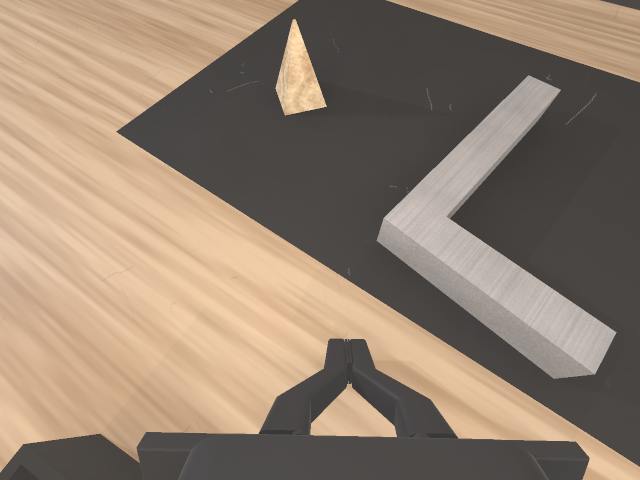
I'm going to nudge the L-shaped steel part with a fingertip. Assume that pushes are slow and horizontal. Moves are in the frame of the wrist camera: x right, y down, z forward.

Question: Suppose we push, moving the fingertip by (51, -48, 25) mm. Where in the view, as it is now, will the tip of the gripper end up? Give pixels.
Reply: (435, 244)

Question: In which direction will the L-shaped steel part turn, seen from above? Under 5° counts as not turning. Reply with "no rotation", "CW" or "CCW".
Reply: no rotation
